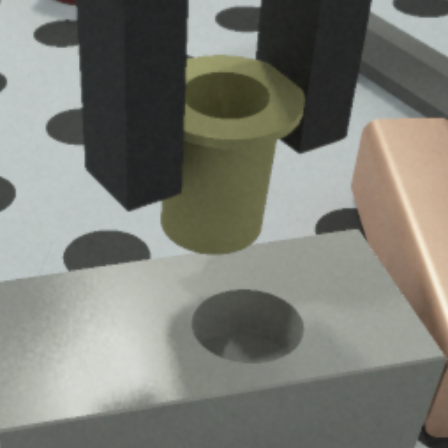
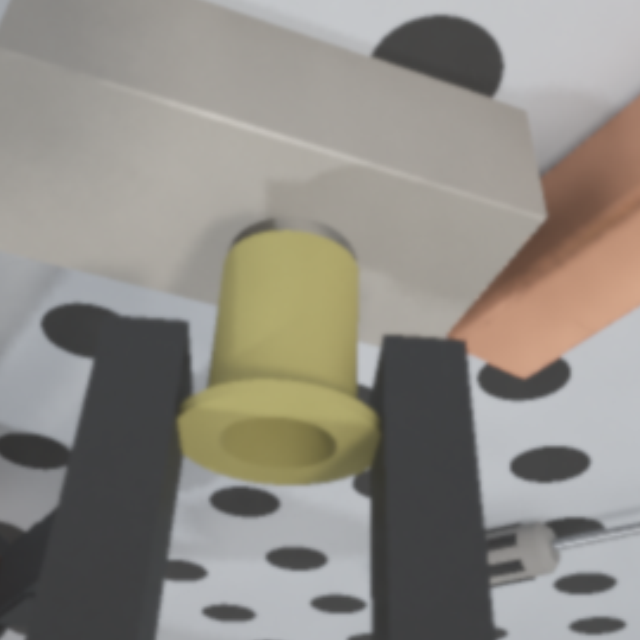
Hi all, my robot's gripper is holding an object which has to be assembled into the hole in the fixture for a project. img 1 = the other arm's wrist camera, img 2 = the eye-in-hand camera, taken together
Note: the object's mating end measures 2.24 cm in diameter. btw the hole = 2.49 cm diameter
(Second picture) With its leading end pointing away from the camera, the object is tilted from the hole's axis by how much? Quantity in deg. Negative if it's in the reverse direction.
-4

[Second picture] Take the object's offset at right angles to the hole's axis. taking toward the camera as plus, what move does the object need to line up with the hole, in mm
-16.9 mm
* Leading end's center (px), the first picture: [211, 221]
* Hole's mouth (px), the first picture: [247, 324]
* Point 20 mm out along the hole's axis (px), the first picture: [256, 251]
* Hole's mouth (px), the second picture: [291, 262]
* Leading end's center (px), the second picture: [291, 273]
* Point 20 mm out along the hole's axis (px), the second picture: [285, 347]
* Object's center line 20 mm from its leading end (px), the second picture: [282, 380]
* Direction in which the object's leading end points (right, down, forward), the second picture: [0.05, -0.81, 0.59]
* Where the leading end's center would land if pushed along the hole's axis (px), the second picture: [296, 199]
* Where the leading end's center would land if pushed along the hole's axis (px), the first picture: [206, 283]

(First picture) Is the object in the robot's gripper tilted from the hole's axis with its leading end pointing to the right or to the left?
Left

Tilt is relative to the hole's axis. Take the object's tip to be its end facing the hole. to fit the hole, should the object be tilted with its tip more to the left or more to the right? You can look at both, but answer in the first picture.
right

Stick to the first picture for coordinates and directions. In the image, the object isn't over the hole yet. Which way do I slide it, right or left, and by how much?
Right, 10.2 mm

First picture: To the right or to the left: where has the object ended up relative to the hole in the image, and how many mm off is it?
To the left, 10.2 mm
